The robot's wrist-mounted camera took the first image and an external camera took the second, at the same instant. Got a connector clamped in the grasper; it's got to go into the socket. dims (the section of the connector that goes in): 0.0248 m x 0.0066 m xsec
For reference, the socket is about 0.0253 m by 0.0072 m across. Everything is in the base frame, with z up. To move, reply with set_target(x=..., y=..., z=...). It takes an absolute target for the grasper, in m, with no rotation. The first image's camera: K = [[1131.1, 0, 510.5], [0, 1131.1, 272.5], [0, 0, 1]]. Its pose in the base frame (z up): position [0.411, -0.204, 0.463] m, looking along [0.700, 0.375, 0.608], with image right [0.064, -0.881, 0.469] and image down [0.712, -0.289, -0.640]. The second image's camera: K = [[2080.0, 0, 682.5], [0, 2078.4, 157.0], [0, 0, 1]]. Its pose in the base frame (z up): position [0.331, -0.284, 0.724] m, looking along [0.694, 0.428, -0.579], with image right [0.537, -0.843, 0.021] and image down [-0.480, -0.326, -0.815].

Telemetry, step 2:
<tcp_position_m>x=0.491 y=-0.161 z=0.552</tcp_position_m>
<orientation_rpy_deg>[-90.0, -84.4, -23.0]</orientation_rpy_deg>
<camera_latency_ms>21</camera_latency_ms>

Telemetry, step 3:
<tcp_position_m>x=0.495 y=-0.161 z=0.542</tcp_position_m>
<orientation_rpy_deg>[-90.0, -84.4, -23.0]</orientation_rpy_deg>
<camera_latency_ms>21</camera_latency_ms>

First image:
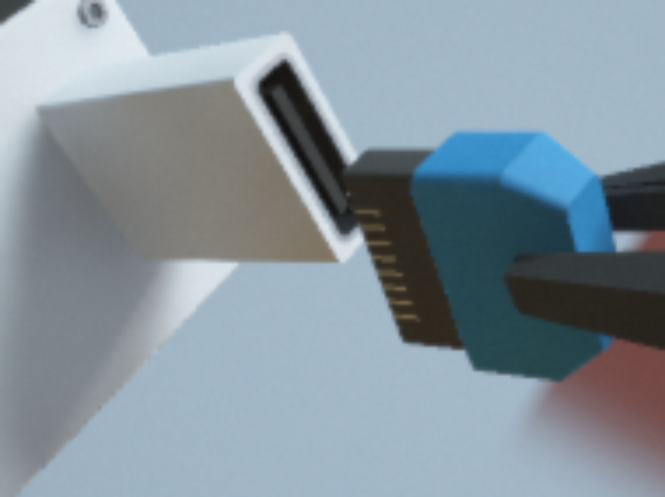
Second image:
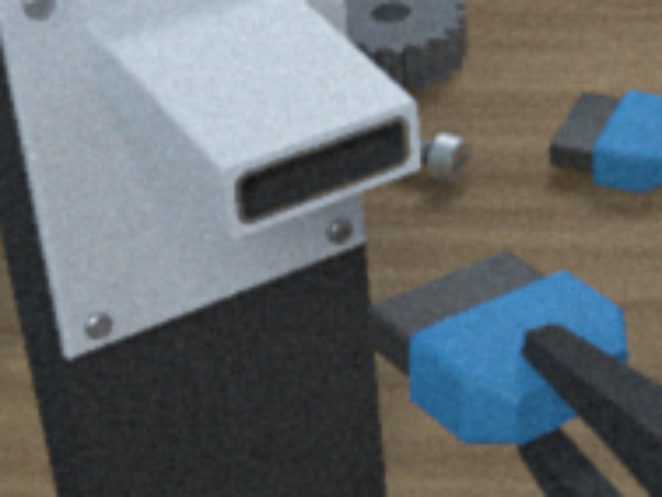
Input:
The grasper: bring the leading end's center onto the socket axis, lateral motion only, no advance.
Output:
set_target(x=0.489, y=-0.159, z=0.555)
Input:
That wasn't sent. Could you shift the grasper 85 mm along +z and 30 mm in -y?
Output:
set_target(x=0.495, y=-0.191, z=0.627)
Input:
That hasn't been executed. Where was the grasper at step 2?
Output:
x=0.491 y=-0.161 z=0.552
